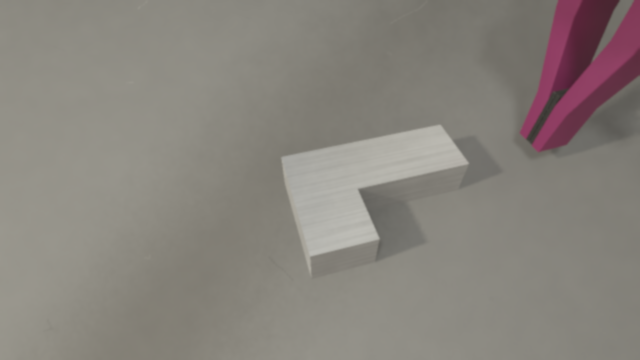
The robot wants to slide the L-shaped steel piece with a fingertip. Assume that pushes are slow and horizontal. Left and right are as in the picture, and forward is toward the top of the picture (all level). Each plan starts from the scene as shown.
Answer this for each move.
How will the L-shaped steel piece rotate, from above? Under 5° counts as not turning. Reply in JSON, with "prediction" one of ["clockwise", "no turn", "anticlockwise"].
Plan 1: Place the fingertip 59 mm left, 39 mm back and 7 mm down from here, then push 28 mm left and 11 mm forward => {"prediction": "anticlockwise"}
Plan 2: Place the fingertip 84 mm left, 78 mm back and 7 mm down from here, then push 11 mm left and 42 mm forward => {"prediction": "clockwise"}
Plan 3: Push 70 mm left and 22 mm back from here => {"prediction": "no turn"}
